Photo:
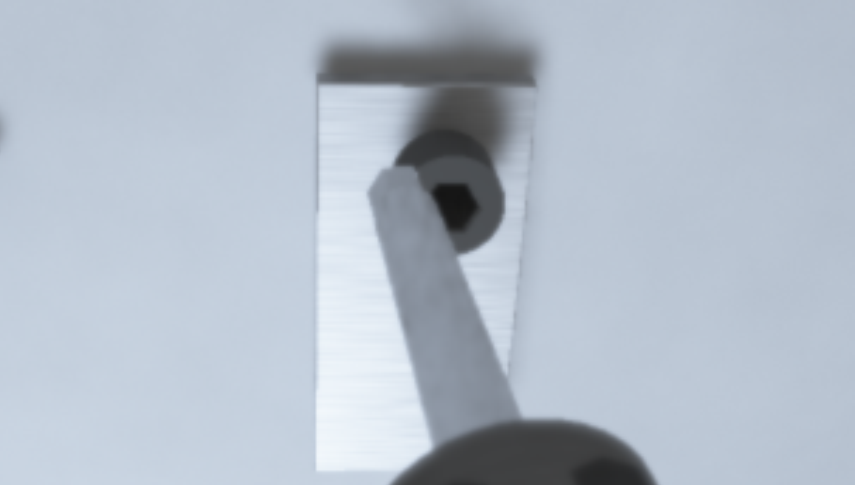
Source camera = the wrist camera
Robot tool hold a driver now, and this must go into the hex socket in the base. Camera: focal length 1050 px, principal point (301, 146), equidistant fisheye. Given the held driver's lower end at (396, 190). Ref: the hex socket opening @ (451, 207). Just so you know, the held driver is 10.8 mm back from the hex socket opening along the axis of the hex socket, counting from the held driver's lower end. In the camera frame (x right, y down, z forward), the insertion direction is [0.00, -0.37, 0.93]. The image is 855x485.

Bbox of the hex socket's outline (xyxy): [423, 184, 478, 230]
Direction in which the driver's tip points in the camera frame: [-0.04, -0.33, 0.94]
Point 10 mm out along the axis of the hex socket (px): (459, 234)
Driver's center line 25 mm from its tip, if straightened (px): (412, 268)
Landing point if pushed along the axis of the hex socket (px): (391, 163)
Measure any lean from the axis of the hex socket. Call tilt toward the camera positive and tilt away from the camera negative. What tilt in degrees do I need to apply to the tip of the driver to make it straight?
+2°
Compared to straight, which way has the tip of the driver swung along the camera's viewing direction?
Away from the camera
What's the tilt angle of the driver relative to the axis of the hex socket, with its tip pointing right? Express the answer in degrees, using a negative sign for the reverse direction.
-3
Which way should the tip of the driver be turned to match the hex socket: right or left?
Right
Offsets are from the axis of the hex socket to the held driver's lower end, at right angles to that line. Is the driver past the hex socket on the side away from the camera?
No
